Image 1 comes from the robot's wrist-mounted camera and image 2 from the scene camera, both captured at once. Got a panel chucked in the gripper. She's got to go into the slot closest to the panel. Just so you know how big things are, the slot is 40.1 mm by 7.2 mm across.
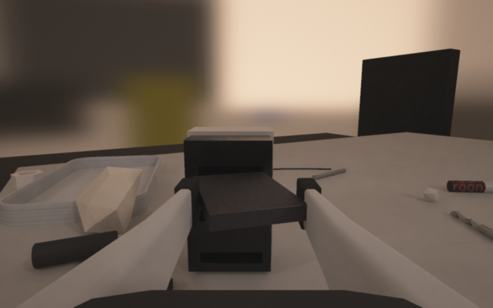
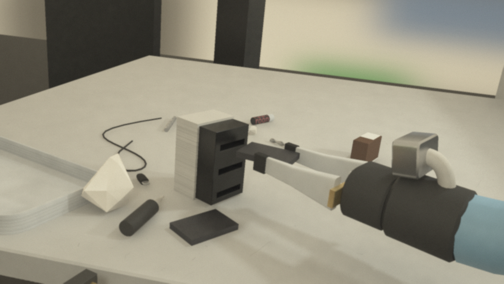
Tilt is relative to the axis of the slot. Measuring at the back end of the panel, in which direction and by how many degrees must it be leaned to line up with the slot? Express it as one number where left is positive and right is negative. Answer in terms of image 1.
+16°
